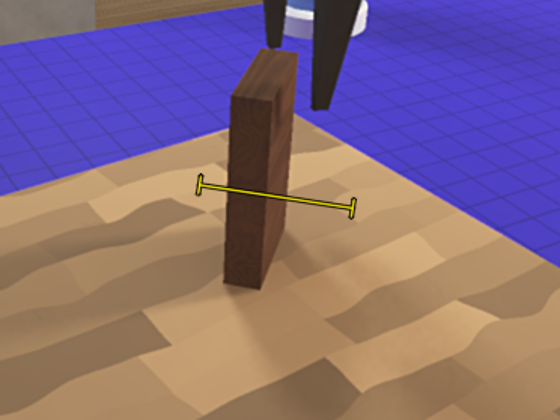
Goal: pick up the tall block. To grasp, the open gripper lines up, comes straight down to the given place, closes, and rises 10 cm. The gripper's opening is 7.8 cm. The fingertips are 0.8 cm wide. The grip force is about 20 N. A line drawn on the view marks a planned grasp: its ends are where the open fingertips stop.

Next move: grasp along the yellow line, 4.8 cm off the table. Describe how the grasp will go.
It's held firmly, and lifts cleanly.
